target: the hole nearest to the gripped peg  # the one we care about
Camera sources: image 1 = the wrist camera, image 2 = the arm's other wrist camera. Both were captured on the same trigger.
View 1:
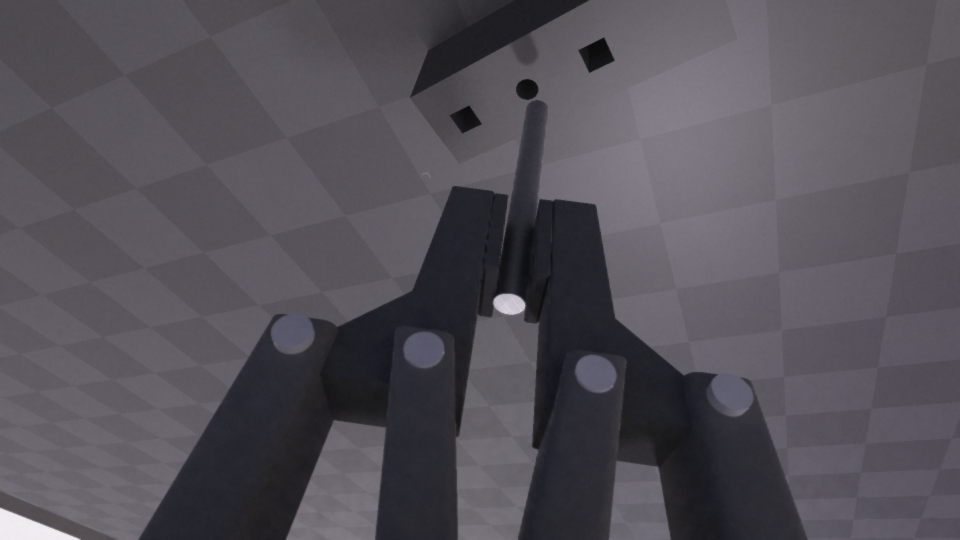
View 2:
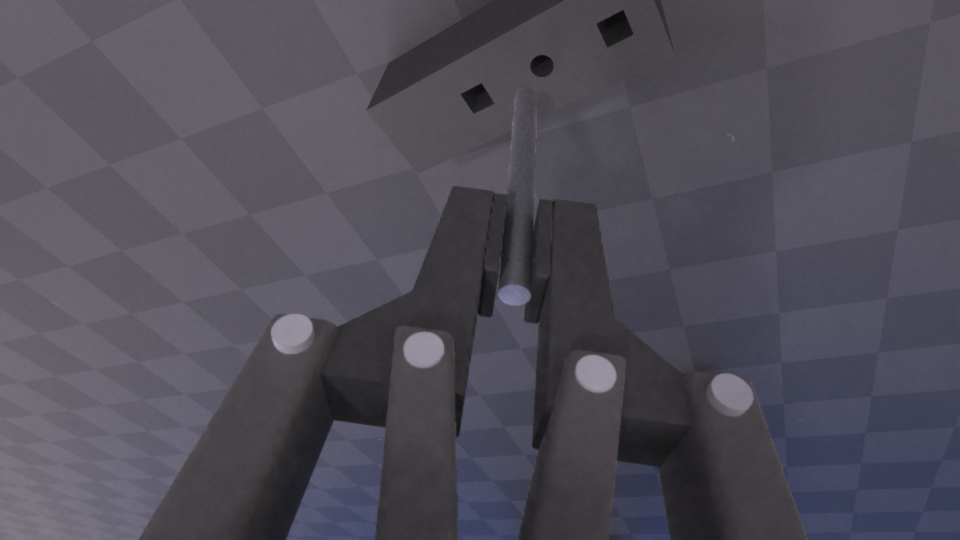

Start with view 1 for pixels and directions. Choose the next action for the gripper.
Move the gripped peg 2.6 mm left and 1.5 mm to the far side. Then push it straight in.
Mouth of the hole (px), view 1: (527, 89)
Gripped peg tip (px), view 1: (537, 110)
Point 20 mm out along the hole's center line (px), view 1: (521, 141)
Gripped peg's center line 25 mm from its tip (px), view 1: (526, 184)
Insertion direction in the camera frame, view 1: [0.12, -0.73, 0.67]
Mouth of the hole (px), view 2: (541, 66)
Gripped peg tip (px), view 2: (526, 97)
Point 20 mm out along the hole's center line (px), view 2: (537, 117)
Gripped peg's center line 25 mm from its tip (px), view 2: (521, 173)
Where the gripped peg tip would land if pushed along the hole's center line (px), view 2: (529, 72)
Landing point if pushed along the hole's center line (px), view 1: (539, 84)
